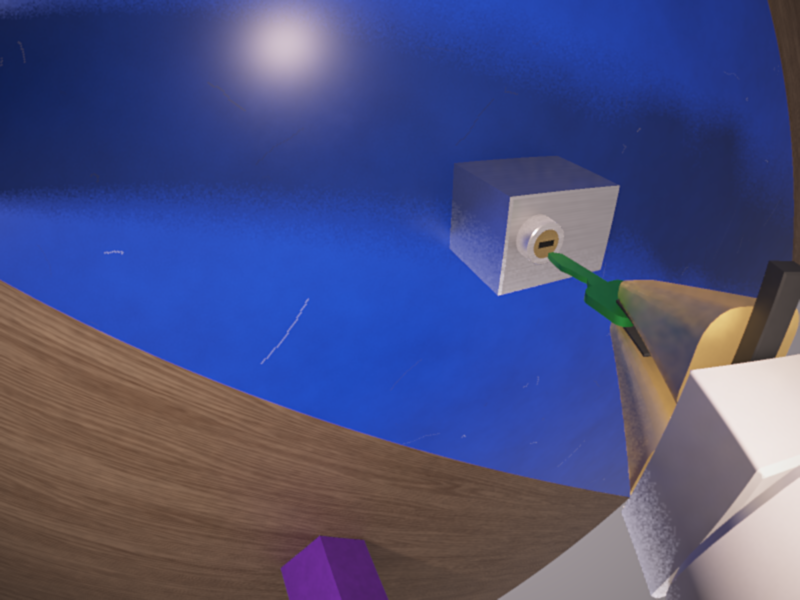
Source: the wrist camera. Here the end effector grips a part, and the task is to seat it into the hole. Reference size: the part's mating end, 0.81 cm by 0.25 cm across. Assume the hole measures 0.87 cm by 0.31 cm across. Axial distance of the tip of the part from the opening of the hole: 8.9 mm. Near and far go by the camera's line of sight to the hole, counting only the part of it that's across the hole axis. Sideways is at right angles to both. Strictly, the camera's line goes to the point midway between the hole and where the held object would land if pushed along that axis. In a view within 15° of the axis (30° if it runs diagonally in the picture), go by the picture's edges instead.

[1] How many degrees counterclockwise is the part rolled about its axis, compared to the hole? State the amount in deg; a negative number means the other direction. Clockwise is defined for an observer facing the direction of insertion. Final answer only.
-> 0
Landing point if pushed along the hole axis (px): (537,245)

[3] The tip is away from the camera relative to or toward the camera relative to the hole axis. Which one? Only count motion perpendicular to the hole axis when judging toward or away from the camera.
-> Toward

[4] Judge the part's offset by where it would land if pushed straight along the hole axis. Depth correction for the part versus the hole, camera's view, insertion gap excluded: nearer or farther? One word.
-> farther
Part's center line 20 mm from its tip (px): (581,275)

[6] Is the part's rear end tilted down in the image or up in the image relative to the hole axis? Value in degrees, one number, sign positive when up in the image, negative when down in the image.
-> +4

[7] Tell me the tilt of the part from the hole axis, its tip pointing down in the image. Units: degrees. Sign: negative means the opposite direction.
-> +4
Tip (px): (550,255)
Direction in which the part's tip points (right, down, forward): [-0.36, -0.46, 0.81]
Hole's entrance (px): (546,244)

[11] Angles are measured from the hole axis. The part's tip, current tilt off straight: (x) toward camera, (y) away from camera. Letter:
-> y

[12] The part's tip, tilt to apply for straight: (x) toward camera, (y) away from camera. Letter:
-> x
